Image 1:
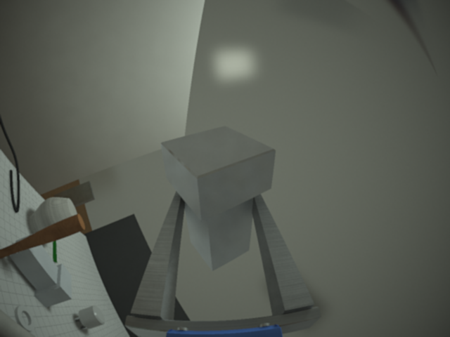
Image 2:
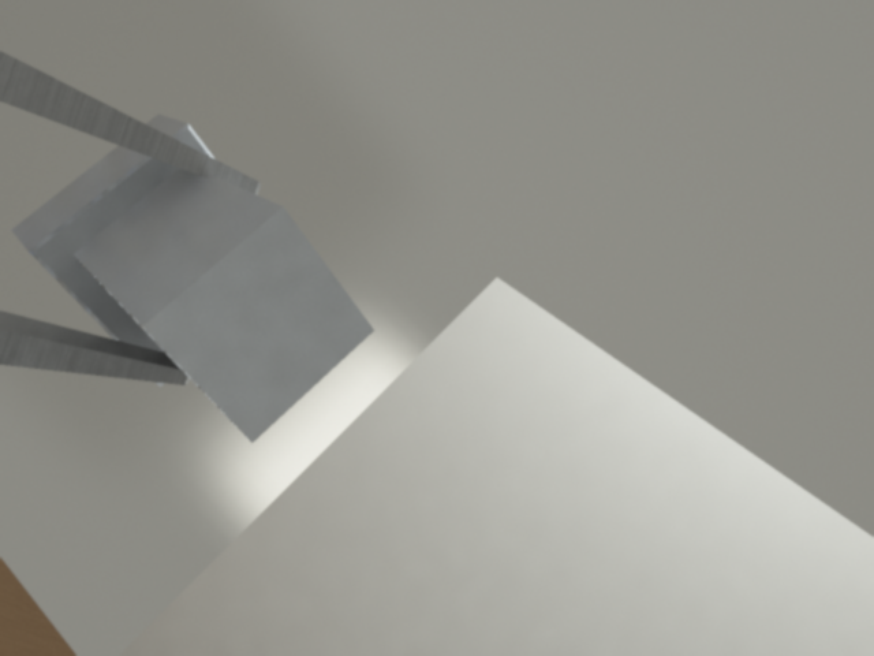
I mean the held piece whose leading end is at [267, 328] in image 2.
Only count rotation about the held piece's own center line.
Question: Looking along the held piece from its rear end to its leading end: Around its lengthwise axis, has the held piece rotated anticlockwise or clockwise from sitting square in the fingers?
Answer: Anticlockwise
